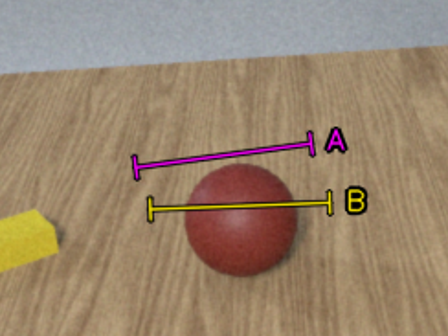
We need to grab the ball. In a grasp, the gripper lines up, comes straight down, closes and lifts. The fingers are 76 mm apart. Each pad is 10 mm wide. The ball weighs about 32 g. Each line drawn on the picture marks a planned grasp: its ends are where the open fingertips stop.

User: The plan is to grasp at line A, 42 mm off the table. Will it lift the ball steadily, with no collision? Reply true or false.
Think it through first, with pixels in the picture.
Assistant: Open fingertips: (135, 167) and (311, 143)
Way in: clear.
Between the pads: nothing. They close 7 mm to the side of it.
Answer: false
